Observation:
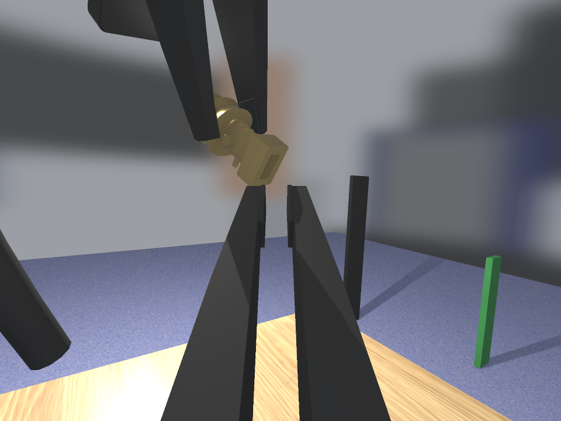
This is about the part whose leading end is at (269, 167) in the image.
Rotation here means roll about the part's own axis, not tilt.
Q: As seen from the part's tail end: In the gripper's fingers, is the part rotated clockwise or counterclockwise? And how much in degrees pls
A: counterclockwise, 6 deg

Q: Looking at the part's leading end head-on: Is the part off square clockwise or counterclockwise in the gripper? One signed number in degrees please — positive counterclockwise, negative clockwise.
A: -6
